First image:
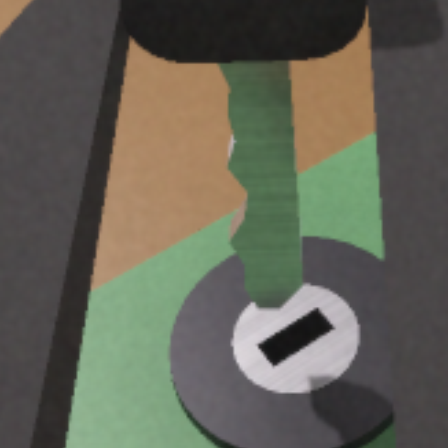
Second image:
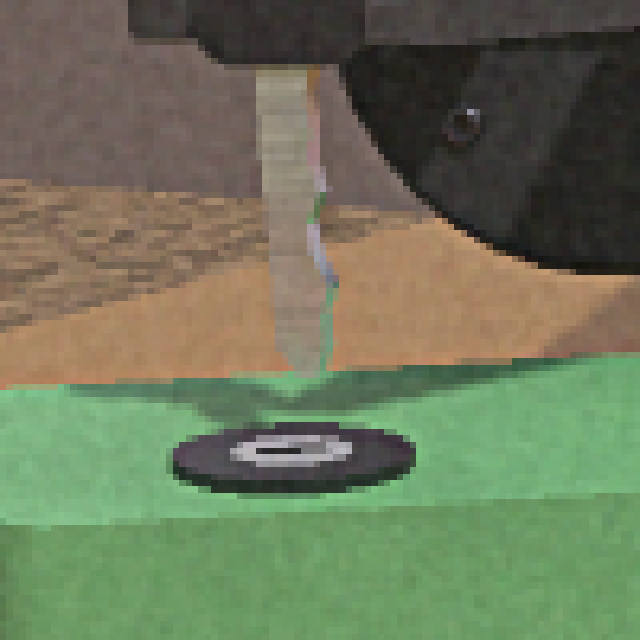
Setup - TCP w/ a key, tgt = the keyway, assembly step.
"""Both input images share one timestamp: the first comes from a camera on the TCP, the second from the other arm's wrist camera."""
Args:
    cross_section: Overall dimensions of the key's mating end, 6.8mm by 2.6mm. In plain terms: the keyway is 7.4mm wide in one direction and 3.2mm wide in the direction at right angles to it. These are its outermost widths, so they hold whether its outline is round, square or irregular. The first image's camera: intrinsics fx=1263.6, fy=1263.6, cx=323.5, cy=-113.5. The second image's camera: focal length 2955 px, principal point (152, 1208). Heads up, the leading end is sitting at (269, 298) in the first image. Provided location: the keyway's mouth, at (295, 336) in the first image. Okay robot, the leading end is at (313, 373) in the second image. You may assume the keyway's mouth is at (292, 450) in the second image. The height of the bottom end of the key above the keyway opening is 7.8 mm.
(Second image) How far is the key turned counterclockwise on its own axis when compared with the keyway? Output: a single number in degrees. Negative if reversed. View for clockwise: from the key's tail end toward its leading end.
-34
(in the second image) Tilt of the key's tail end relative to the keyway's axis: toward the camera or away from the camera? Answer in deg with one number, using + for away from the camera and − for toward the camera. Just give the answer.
-2
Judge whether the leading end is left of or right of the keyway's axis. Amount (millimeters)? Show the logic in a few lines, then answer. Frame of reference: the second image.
Leading end at (313, 373), keyway at (292, 450)
Gap along the axis ≈ 7.8 mm
Pushed straight in, it lands at (313, 449)
Its miss has a component of 21.7 px right
Scale that way ≈ 9.57 px/mm
Offset = 21.7 / 9.57 = 2.3 mm
=> 2.3 mm right
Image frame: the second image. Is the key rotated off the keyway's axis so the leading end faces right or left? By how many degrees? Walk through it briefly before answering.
Leading end at (313, 373)
30 mm back along its center line: (290, 67)
If it were straight, that would be at (309, 64)
The difference has a component of 18.8 px left
At about 10.15 px/mm, that's 18.8 / 10.15 = 1.9 mm
Its tail end leans asin(1.9 / 30) = 4° that way, so its leading end points right
=> 4° right
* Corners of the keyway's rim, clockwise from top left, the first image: (256, 345), (317, 307), (335, 328), (273, 367)
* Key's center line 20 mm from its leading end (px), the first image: (256, 141)
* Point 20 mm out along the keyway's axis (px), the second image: (289, 252)
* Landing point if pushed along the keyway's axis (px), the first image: (276, 348)
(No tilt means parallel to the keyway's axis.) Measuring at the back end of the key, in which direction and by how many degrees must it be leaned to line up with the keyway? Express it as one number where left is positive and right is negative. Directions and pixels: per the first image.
+3°
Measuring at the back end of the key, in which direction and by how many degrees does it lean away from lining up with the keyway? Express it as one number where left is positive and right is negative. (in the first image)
-3°
